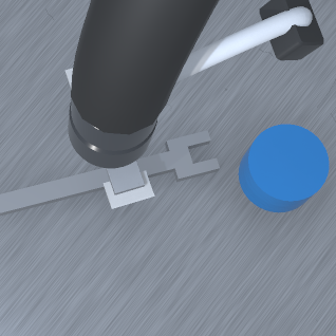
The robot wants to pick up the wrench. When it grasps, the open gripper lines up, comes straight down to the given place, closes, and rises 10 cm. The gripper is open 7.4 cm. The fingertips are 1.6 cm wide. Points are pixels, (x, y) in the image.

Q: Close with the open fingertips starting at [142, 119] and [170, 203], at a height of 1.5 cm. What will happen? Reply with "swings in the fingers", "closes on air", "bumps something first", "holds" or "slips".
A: closes on air
